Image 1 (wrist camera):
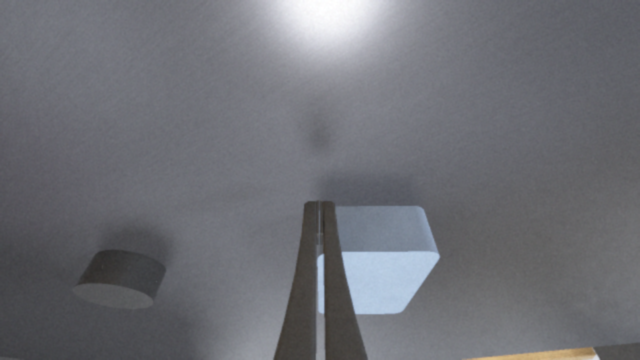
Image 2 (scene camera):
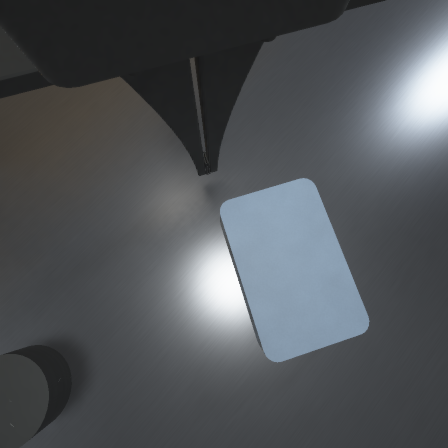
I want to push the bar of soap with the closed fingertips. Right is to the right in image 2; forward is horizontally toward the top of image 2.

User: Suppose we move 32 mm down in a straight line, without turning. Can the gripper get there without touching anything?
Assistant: No.
